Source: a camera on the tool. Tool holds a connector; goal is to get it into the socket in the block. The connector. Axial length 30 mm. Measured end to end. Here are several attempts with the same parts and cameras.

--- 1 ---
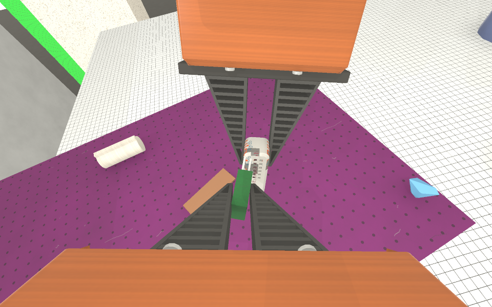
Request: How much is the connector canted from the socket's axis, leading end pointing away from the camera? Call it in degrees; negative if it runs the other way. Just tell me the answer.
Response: -10

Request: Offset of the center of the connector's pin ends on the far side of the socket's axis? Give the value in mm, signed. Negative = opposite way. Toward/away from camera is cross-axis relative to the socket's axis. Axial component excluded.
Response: -9.1

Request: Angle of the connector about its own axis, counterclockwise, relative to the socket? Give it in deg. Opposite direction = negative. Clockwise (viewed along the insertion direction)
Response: -3

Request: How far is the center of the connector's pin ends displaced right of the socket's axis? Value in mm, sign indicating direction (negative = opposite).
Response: -6.8

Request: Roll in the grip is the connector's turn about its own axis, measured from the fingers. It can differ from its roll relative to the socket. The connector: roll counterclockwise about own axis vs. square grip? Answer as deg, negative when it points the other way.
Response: -2
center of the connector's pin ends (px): (246, 166)
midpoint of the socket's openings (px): (257, 169)
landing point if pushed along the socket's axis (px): (247, 159)

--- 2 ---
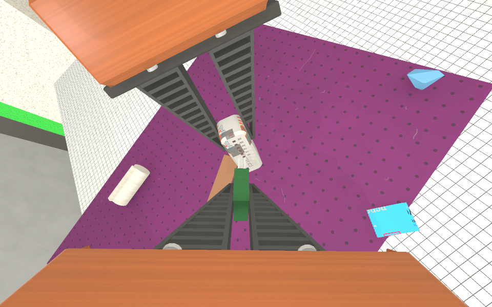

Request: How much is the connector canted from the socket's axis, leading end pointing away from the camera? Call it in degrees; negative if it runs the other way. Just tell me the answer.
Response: +7

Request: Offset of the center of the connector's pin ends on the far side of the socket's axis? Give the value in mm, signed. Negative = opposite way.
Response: +6.5

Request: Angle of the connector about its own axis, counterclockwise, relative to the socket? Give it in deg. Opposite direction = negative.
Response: -21

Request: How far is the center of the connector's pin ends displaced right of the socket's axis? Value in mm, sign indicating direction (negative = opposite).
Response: -3.7

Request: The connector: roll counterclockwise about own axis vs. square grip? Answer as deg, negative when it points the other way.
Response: 0
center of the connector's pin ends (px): (241, 168)
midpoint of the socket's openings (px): (241, 148)
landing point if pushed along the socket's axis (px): (238, 156)

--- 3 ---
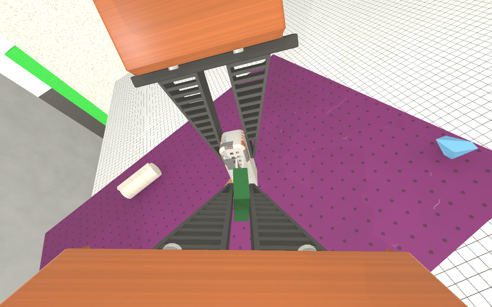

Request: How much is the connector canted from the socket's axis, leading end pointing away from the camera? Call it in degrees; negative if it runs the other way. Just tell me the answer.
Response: 0

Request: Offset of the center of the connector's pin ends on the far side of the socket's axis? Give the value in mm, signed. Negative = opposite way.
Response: +1.9

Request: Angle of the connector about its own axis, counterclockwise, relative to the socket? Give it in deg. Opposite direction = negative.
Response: -16

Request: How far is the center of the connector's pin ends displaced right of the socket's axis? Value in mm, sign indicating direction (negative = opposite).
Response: +0.7

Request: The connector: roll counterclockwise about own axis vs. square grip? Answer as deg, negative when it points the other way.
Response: 0
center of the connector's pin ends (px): (239, 169)
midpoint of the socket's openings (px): (238, 163)
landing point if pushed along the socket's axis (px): (239, 165)

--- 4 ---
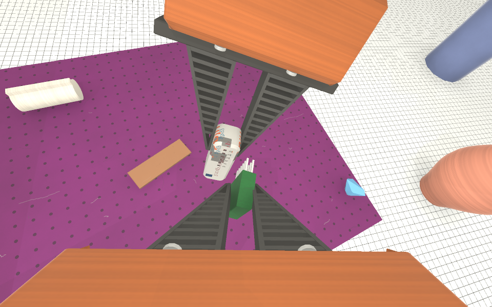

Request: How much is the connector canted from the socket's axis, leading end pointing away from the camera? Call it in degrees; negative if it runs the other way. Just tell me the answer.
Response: -4

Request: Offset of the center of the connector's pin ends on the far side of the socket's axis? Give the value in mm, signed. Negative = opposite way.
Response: -2.0

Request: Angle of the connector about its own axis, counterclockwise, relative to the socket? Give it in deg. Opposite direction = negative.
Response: -3

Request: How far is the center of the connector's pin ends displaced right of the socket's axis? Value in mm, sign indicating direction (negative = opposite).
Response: +13.2

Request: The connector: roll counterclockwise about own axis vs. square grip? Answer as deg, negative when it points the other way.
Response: -19
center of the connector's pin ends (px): (245, 165)
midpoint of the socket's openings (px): (224, 159)
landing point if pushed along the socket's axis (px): (245, 159)

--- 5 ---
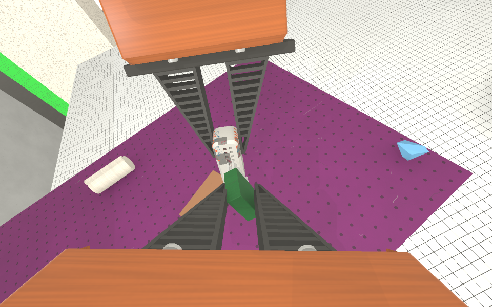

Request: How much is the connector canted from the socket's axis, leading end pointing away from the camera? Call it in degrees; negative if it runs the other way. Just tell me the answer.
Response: +4

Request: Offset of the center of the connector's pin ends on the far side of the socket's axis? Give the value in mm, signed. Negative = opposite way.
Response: +2.1

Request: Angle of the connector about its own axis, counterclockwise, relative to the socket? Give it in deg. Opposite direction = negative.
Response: +21

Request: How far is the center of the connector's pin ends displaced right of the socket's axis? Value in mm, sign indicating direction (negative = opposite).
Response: +4.5

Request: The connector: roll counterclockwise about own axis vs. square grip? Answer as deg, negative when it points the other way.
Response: +30
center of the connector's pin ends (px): (237, 170)
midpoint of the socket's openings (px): (230, 158)
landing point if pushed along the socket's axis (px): (237, 160)

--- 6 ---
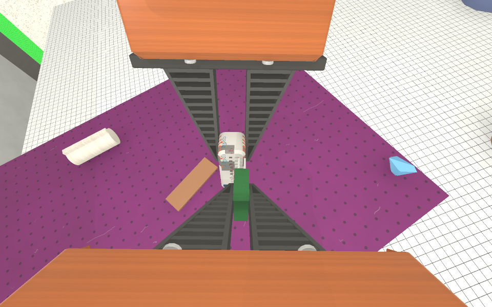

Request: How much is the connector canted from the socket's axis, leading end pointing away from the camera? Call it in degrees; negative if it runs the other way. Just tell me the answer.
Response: +5

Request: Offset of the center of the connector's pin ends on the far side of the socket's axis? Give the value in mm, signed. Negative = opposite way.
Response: +0.2

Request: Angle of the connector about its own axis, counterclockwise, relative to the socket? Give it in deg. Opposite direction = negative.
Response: 0

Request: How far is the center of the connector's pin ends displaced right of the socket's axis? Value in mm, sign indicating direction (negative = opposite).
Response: +4.8

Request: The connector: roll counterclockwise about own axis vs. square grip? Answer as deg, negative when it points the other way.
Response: 0
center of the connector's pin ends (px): (241, 168)
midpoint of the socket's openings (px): (234, 166)
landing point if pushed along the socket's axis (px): (241, 166)

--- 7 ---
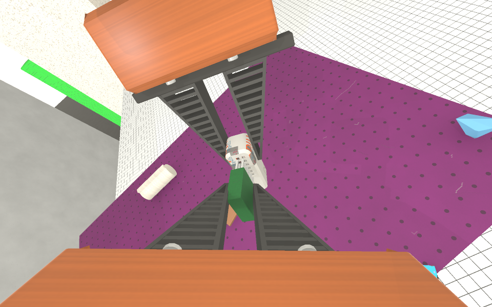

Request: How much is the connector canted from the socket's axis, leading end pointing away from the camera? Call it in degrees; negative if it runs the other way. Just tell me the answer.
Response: +4

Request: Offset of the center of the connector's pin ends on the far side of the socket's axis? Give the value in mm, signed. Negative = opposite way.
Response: -0.3

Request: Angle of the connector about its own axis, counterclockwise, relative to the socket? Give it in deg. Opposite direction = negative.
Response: +1

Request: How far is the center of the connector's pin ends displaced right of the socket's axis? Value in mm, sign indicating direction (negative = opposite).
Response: 0.0

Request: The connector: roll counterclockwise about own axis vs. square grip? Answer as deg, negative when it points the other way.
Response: +23
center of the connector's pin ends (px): (245, 169)
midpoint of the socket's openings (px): (245, 167)
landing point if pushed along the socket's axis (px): (245, 166)

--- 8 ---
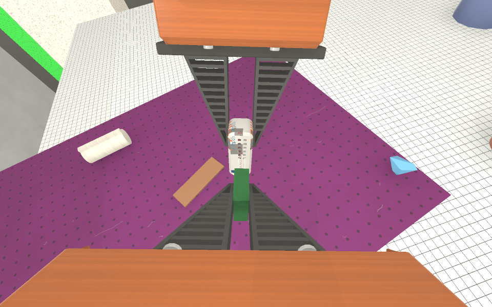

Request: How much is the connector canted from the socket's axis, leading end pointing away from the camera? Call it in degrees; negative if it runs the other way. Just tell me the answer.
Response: 0

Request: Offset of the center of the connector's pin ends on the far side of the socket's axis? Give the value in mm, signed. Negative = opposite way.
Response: 0.0

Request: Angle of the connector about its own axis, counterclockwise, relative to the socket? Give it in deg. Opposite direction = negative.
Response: 0

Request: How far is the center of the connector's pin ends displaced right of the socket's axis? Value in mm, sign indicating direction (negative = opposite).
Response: 0.0

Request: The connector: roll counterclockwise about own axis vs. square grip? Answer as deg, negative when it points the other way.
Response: 0
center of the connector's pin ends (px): (241, 168)
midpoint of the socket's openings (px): (242, 149)
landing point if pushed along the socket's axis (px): (242, 149)
